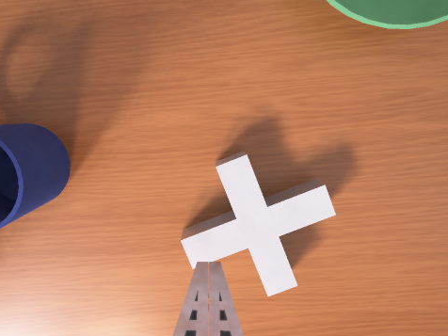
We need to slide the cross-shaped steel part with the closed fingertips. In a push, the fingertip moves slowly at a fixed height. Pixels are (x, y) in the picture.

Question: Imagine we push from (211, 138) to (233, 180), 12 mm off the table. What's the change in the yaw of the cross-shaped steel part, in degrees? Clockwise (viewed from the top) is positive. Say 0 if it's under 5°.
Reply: 0

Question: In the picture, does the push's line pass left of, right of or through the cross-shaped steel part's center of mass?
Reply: Through it

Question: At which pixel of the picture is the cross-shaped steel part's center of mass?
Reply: (255, 222)

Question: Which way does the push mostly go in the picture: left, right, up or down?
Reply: down
